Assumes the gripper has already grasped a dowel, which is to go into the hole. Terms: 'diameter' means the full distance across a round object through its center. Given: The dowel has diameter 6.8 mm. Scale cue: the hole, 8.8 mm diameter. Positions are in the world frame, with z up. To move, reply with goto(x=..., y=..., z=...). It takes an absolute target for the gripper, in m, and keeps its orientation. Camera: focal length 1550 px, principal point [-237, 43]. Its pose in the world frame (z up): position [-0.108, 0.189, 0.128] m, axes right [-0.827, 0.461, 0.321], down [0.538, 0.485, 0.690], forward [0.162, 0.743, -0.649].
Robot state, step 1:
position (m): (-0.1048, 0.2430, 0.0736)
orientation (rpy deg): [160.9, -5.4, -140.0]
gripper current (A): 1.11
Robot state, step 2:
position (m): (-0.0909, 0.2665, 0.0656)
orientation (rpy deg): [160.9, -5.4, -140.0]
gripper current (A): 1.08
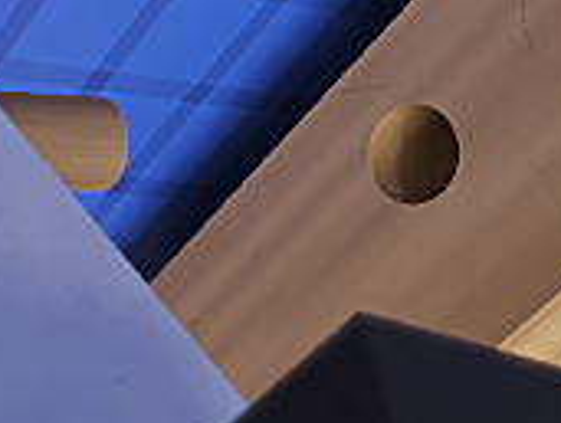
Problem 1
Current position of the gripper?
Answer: (-0.0909, 0.2665, 0.0656)

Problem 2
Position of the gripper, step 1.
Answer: (-0.1048, 0.2430, 0.0736)
